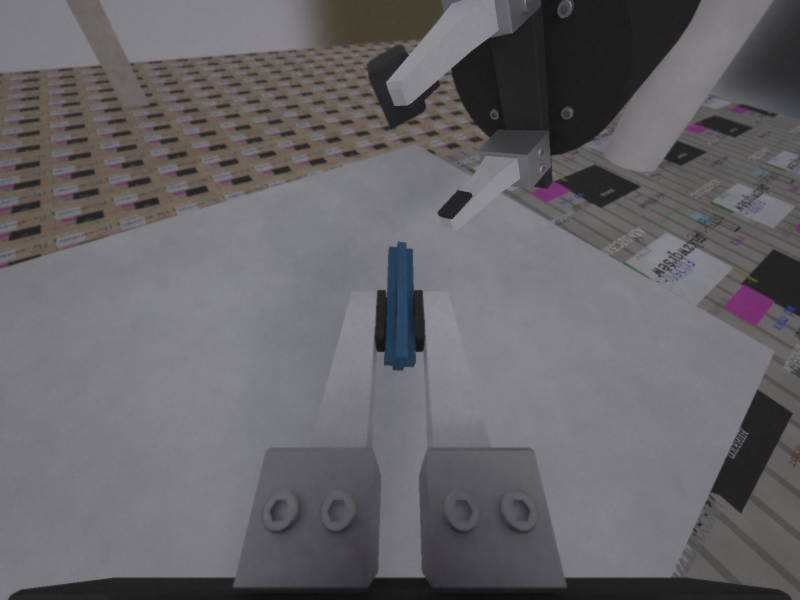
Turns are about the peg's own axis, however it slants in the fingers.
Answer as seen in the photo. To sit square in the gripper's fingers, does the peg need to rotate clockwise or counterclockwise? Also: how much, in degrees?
counterclockwise, 8°
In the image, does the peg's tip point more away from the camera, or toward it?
away
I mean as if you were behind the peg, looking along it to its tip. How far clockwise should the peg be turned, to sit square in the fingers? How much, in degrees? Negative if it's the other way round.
-8
